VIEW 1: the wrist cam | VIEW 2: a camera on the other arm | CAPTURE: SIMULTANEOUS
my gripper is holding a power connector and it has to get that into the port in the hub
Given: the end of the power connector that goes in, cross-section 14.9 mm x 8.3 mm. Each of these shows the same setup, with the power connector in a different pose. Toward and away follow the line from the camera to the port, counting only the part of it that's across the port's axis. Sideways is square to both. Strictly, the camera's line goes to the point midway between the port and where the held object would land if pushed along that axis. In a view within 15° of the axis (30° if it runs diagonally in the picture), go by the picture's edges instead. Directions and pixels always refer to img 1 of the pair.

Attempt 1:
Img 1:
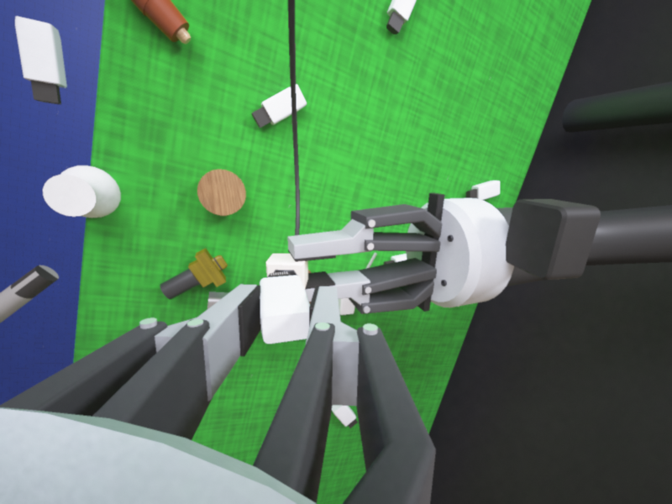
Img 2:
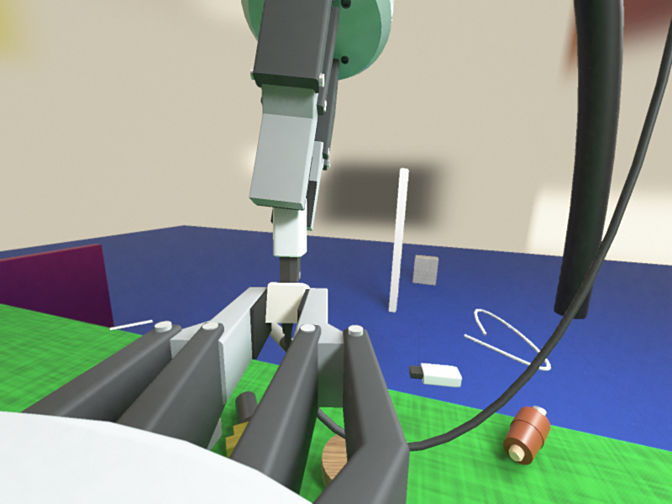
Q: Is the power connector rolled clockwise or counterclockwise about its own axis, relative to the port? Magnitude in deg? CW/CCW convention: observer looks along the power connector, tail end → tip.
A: 0°
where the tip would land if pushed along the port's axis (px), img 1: (280, 277)

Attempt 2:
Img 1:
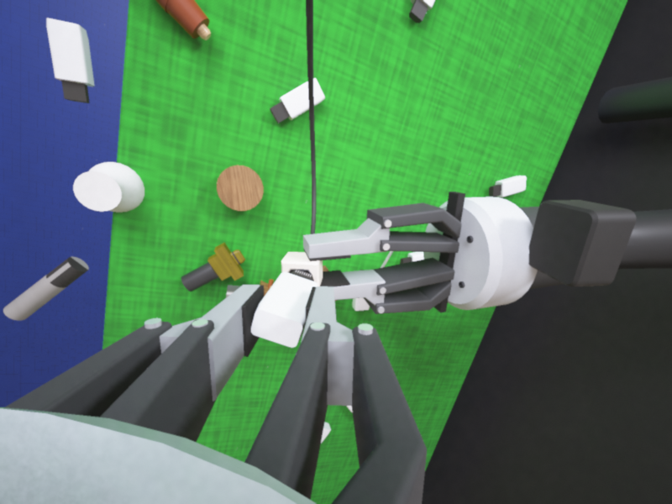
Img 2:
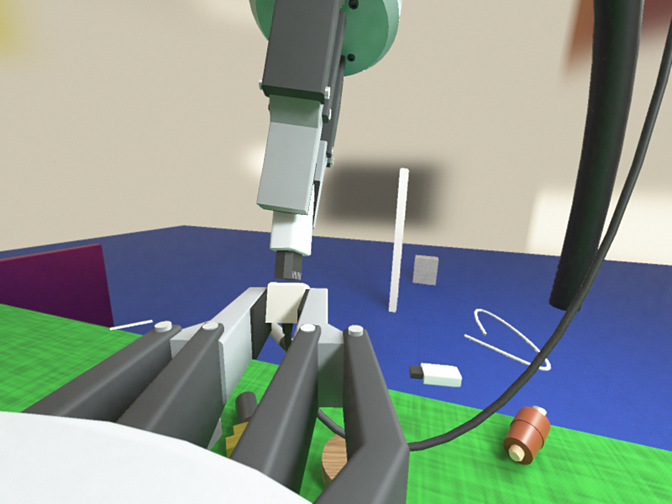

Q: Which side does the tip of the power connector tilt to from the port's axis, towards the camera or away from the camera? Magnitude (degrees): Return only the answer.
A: 1° away

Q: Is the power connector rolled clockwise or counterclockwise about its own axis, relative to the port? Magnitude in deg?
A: 17° clockwise
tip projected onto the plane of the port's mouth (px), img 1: (303, 276)

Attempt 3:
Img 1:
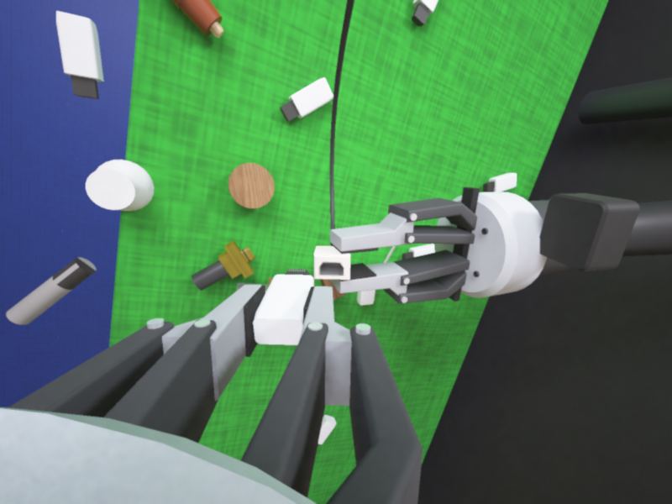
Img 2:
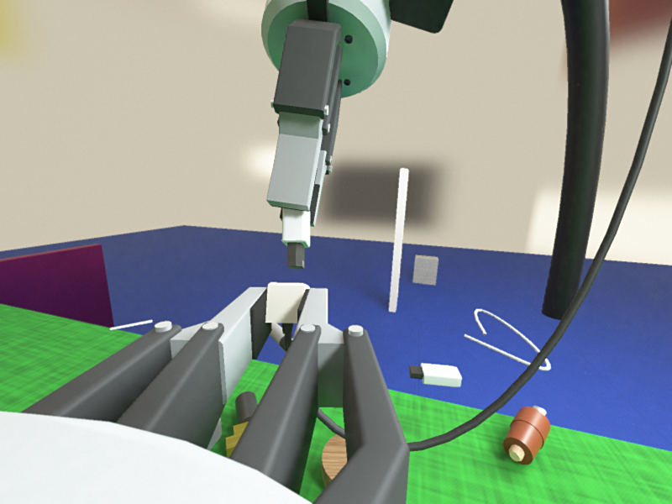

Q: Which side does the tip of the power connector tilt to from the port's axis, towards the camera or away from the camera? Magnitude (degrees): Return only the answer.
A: 2° towards

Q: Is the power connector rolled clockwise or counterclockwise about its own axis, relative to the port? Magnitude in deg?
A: 0°
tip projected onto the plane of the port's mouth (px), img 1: (300, 268)
